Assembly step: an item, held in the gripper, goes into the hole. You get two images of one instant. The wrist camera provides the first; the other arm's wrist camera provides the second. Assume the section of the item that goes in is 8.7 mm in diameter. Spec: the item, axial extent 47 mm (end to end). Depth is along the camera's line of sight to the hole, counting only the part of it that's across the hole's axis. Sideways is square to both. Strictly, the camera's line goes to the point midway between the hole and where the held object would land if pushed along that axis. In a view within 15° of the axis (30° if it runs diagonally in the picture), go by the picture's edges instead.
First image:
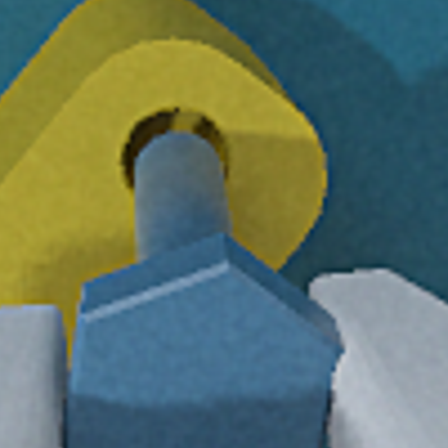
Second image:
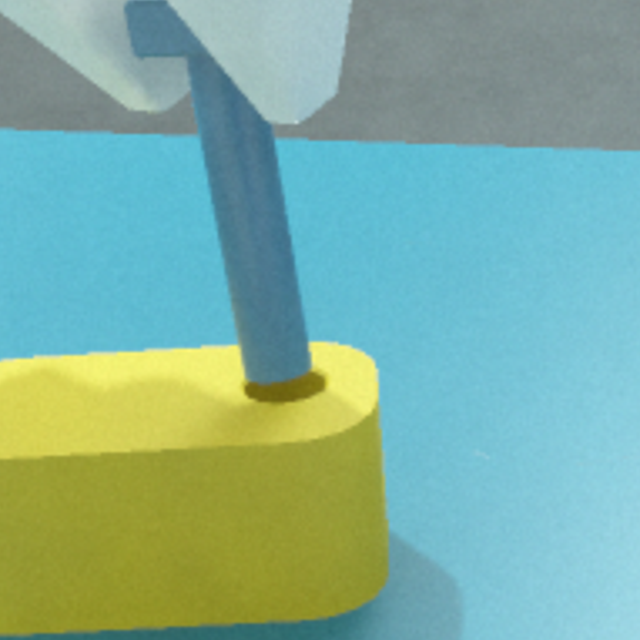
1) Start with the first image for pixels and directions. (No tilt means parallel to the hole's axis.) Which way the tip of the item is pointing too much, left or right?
It points too much to the right.
